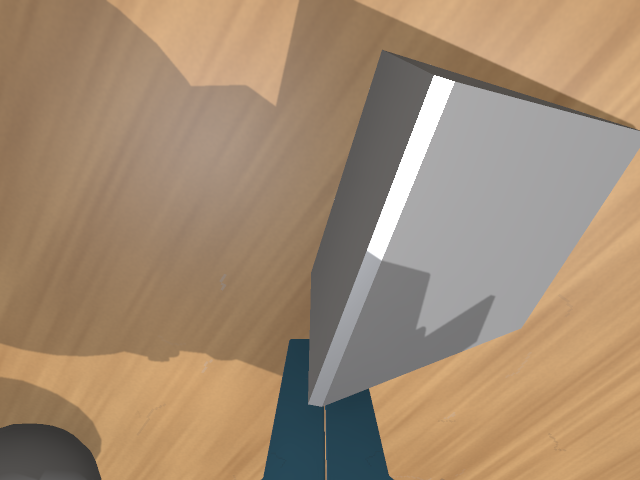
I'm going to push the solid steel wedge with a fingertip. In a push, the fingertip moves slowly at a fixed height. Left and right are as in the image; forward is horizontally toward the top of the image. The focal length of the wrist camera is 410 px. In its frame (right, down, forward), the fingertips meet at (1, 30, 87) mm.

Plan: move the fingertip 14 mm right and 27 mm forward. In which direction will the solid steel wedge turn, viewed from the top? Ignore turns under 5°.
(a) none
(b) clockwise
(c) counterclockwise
a
